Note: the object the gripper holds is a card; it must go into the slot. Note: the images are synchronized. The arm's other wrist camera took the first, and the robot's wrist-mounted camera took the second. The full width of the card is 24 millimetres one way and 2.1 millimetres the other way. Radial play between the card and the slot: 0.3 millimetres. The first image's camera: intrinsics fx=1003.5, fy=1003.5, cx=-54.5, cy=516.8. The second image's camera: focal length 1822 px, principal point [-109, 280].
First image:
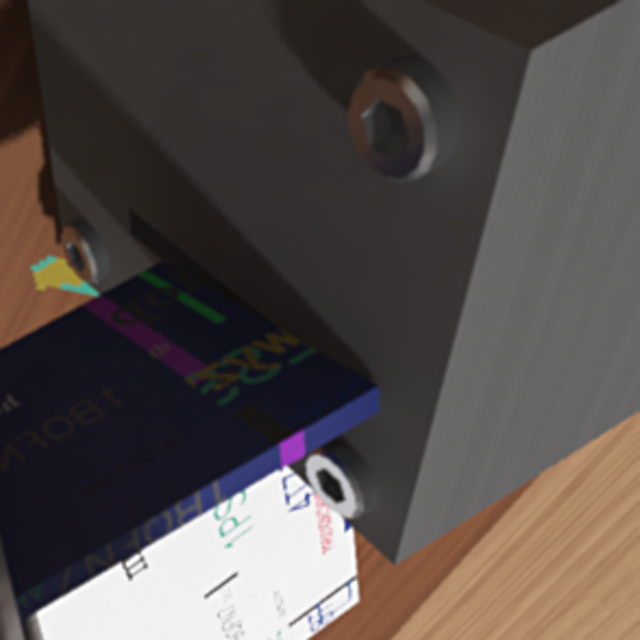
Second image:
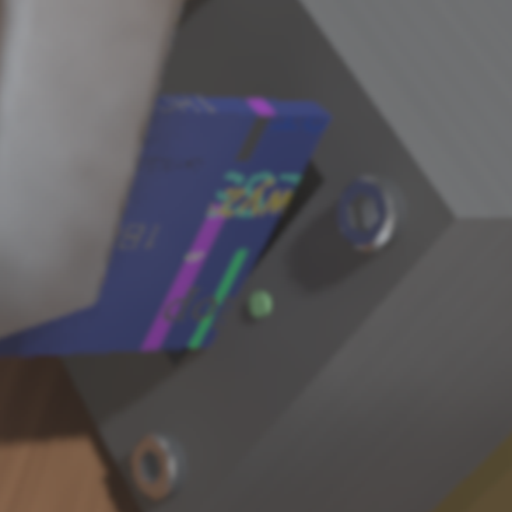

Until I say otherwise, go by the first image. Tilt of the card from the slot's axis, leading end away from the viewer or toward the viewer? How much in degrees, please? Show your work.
If it were straight, the card would be seen about 62° from end-on
It's seen about 62° from end-on
Its tail end leans 62 - 62 = 0°
So: 0°

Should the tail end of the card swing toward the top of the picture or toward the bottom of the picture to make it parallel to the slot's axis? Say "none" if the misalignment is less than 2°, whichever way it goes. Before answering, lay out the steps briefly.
Leading end at [260, 326]
20 mm back along its center line: [28, 457]
If it were straight, that would be at [29, 459]
The difference has a component of 3.0 px toward the top of the picture
At about 14.19 px/mm, that's 3.0 / 14.19 = 0.2 mm
Its tail end leans asin(0.2 / 20) = 1° that way, so its leading end points toward the bottom of the picture
So: none

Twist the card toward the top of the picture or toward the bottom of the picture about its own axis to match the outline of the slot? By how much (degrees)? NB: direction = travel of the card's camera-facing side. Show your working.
Across its leading end, its midline runs from [259, 314] to [261, 338]
Matched to the slot, that would run from [260, 315] to [259, 337]
So it's rolled about 11° toward the top of the picture
So: 11° down

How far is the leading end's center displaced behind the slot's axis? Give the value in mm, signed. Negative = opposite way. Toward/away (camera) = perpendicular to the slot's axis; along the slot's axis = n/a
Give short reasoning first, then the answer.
The first image: leading end at [260, 326], slot at [223, 297]
The second image: leading end at [262, 229], slot at [238, 267]
Let g be the gap along the axis, d the offset away from the first image's camera, and s the offset downward in the first image
s ≈ 3.3 mm
In the first image it looks -1.3 mm out along the axis: 0.89 g + 0.45 d - 0.01 s = -1.3
In the second image it looks -3.2 mm across the axis (down is positive): 1.0 d - 0.01 s = -3.2
Solving: g = 0.2 mm, d = -3.2 mm
So: -3.2
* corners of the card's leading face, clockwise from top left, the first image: [163, 260], [381, 384], [381, 410], [167, 282]
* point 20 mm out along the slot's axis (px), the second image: [53, 272]
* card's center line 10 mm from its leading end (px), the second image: [171, 229]
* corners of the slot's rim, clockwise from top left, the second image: [309, 155], [325, 180], [174, 368], [161, 344]
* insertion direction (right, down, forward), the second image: [0.84, -0.02, 0.54]
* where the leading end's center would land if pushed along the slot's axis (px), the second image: [264, 229]
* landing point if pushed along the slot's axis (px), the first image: [262, 325]

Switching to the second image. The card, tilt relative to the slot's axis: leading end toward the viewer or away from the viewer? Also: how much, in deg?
1° toward
